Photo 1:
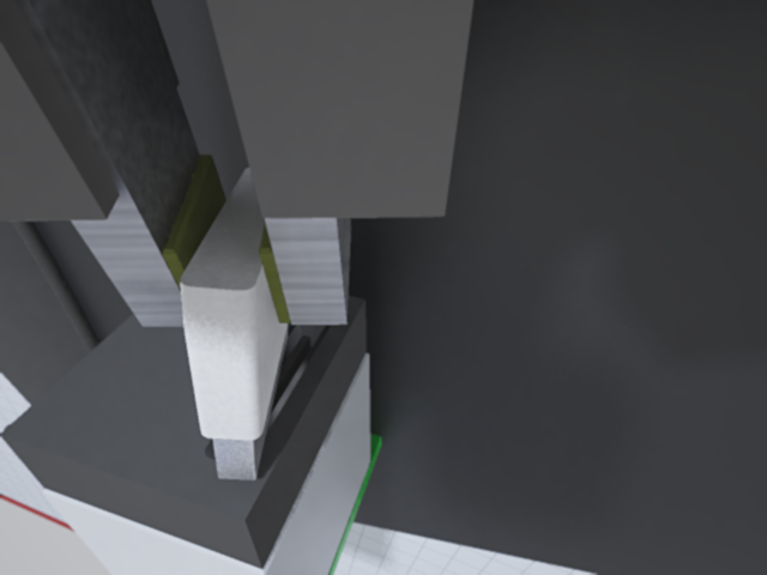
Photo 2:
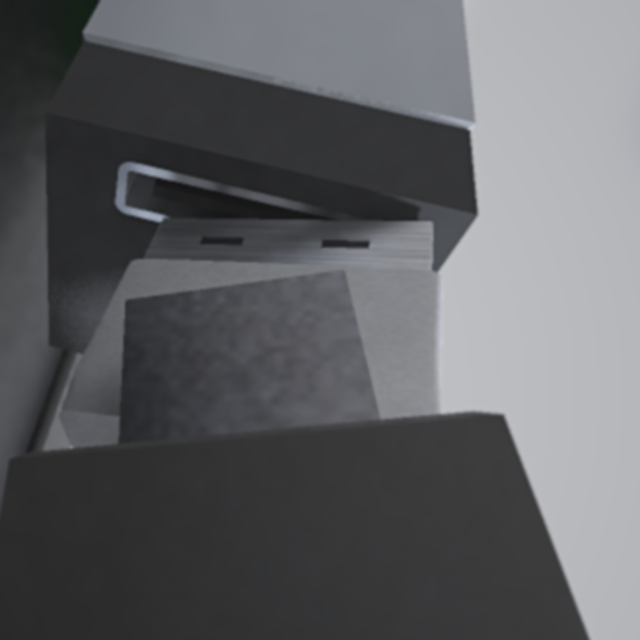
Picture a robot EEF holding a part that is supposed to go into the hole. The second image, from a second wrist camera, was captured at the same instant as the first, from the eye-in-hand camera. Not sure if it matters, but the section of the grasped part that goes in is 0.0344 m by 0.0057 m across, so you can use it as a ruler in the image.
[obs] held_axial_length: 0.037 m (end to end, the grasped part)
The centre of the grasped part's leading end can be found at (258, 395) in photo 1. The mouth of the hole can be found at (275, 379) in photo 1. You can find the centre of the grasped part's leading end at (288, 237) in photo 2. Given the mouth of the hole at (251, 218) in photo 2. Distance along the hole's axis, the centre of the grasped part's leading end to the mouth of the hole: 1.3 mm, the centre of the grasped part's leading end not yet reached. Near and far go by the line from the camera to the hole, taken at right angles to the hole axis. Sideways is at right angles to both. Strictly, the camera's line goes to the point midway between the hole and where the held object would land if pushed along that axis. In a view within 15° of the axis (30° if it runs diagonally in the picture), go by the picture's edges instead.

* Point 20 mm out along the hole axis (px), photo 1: (260, 300)
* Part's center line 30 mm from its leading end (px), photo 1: (251, 257)
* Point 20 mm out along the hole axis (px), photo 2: (229, 330)
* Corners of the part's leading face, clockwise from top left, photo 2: (162, 217), (433, 220), (427, 260), (168, 251)
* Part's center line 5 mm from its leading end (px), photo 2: (282, 260)
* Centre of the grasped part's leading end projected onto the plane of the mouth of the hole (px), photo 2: (289, 230)
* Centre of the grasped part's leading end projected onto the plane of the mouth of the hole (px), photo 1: (259, 400)
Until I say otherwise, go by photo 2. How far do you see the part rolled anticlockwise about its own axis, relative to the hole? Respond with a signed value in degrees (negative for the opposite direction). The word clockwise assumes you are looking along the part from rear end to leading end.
18
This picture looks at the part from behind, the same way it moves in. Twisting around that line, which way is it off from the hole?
Counterclockwise.
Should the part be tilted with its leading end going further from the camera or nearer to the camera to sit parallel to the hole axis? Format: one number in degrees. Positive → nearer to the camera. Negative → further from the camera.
6
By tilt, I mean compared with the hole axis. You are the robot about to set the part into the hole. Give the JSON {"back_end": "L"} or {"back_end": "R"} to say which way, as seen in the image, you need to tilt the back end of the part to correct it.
{"back_end": "R"}
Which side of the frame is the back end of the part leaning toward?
Left
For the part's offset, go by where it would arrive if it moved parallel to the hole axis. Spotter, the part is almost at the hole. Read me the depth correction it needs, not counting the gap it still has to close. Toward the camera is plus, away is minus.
+1.3 mm
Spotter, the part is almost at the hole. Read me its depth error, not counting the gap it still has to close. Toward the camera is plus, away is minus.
-1.3 mm
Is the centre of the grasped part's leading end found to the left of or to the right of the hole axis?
Right
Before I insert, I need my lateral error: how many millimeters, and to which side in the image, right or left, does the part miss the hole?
5.2 mm, right
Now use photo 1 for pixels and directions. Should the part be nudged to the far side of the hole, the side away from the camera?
Yes
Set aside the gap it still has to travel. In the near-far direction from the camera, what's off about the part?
It's too near the camera.
